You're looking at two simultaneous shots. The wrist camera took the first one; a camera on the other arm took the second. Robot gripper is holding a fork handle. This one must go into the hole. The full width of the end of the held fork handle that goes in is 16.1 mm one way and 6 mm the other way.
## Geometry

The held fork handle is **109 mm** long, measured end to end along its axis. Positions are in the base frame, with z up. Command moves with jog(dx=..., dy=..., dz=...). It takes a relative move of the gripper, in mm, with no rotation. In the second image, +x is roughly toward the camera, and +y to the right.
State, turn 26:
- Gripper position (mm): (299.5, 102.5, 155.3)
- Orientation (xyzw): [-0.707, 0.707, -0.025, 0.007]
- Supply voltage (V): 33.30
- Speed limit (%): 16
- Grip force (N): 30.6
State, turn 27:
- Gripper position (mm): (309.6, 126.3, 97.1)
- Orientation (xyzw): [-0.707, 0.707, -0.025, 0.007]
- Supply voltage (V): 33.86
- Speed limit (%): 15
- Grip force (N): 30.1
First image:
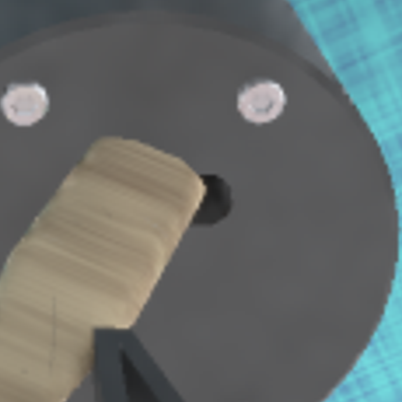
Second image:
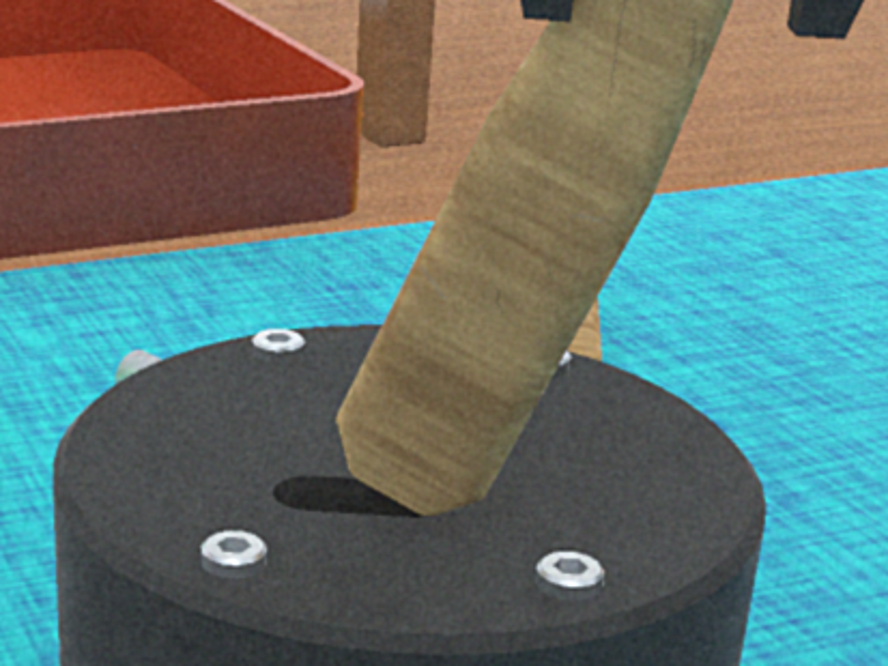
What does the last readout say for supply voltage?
33.86 V

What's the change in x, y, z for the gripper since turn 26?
(10.1, 23.8, -58.2)

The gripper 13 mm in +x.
jog(dx=13.0, dy=0.0, dz=0.0)
